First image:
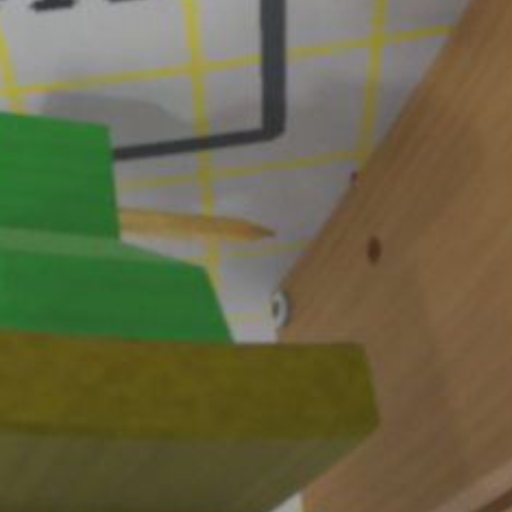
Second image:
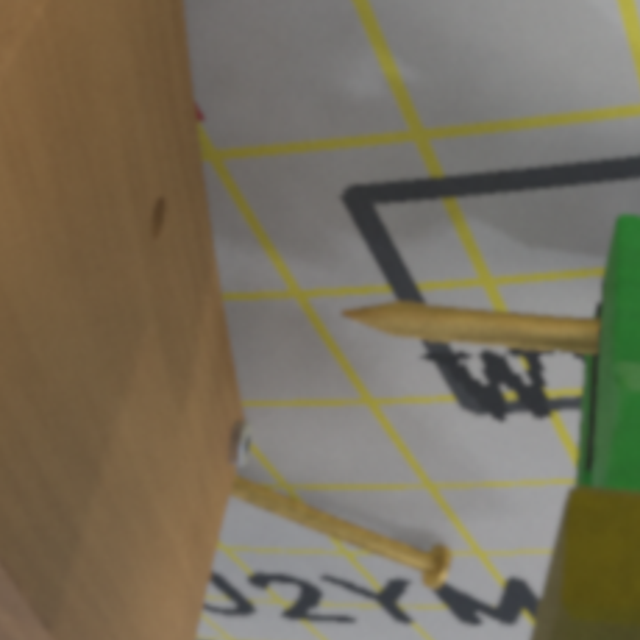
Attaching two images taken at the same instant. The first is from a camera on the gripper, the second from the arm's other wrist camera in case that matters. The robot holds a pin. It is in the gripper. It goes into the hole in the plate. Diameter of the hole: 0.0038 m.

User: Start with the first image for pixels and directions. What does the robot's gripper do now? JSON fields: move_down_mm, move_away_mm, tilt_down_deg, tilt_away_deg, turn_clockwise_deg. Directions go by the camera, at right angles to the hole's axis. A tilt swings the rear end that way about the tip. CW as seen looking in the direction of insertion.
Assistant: {"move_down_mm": 1.7, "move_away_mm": 6.2, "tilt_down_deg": 1, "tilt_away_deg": -3, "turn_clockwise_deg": 0}
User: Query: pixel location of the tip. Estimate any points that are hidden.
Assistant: (276, 234)
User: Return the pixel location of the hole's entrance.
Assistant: (373, 250)
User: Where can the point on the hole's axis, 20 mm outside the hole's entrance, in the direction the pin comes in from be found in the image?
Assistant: (231, 245)
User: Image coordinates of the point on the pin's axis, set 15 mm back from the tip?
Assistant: (153, 223)
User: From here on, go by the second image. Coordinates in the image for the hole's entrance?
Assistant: (158, 217)
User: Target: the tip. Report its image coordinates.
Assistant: (341, 312)
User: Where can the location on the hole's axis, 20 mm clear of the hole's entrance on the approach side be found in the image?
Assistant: (381, 258)
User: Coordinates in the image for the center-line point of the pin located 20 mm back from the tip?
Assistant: (568, 334)
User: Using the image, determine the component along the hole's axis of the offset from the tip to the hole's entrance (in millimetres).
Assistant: 16.7 mm
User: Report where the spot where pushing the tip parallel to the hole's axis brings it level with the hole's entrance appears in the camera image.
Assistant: (160, 278)
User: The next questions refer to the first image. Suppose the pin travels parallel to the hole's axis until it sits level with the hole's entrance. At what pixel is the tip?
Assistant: (398, 238)
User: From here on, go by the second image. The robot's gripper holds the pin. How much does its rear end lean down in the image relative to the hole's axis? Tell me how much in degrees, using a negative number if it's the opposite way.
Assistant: -3
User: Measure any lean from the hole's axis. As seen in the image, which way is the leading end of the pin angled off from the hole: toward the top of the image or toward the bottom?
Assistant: bottom
